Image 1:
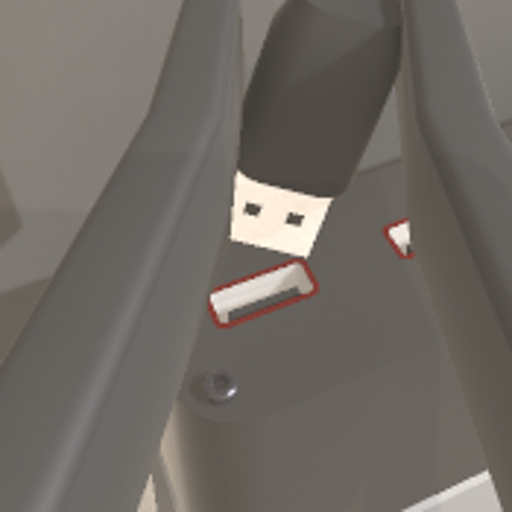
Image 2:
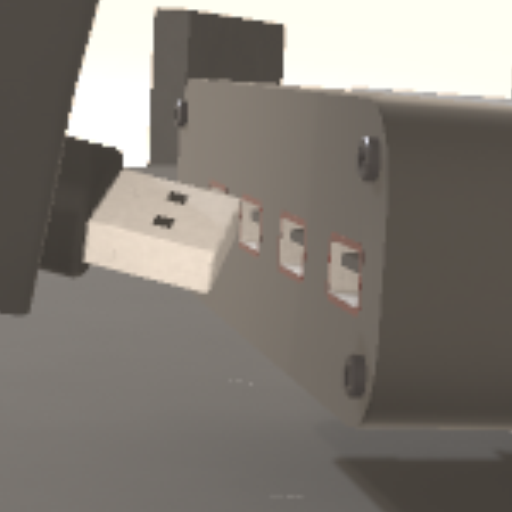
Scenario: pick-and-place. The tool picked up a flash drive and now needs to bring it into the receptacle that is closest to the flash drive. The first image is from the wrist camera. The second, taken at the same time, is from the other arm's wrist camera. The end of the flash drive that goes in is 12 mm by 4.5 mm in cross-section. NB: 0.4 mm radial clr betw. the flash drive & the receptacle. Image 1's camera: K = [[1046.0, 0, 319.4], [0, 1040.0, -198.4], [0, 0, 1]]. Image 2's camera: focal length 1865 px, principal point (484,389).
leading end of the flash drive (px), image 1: (261,233)
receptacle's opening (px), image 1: (261,292)
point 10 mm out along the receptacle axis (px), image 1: (256,232)
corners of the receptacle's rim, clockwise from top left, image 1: (208,295), (299,262), (314,289), (221,325)
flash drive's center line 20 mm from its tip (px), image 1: (309,112)
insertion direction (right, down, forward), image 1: [0.05, 0.93, 0.36]
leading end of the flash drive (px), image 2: (225,245)
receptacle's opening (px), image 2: (344,273)
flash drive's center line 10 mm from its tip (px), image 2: (123,219)
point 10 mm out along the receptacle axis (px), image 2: (241,268)
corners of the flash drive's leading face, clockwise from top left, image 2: (243,198), (235,238), (207,295), (215,253)
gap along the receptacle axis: 12 mm
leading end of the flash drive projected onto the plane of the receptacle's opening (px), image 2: (345,251)
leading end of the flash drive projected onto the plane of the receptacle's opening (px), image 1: (267,304)
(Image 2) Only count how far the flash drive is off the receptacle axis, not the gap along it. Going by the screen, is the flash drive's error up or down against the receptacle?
The error is up on the screen.
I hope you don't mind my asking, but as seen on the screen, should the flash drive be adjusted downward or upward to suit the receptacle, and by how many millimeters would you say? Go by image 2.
Downward, 2 mm
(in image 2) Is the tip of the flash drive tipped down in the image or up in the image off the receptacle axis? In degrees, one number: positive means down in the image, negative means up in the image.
12
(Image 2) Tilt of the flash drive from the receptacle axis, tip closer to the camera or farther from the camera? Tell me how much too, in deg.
17° closer
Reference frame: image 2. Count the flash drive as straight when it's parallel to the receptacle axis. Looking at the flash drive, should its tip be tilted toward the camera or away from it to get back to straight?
away
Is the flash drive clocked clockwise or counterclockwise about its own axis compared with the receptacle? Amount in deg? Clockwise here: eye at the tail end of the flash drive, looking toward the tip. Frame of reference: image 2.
24° clockwise
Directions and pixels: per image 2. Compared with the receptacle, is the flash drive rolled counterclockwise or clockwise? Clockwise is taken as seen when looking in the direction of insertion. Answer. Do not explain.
clockwise
